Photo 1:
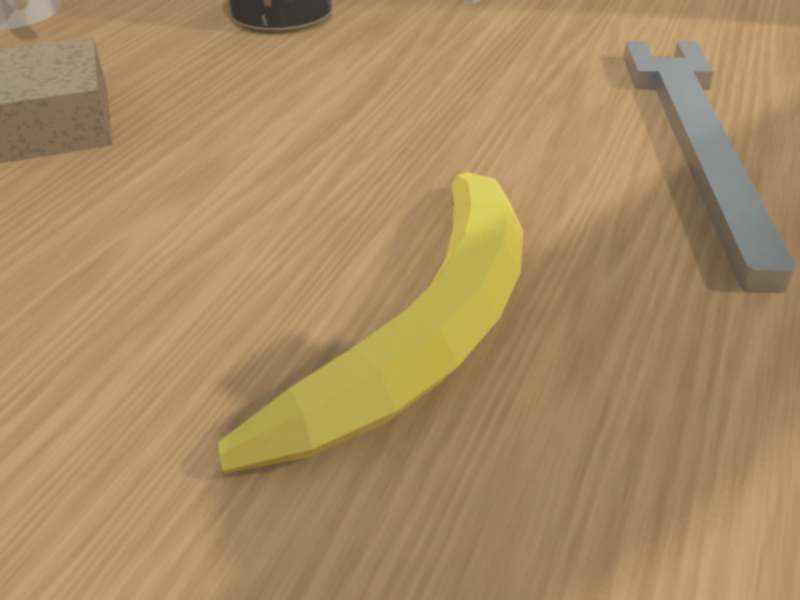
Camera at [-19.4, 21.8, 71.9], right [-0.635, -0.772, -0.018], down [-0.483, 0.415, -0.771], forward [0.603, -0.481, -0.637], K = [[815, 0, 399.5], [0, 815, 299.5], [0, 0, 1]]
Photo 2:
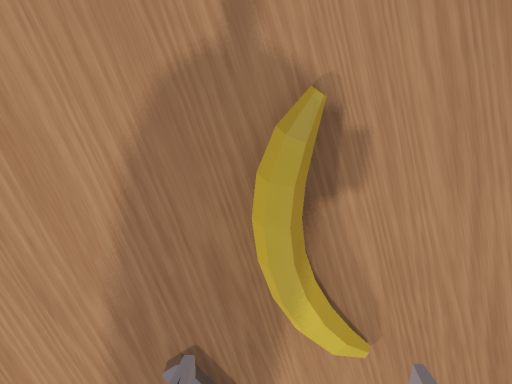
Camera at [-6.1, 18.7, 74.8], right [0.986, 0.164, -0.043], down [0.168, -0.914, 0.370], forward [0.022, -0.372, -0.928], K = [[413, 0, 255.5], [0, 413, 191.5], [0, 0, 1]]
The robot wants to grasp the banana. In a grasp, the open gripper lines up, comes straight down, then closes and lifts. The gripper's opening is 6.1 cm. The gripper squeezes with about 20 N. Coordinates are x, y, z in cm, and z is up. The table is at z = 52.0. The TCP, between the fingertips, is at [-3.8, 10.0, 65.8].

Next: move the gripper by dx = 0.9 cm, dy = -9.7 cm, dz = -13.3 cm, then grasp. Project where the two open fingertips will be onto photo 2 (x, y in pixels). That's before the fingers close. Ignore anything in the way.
[227, 326] and [318, 329]

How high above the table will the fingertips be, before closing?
0.5 cm

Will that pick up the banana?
No
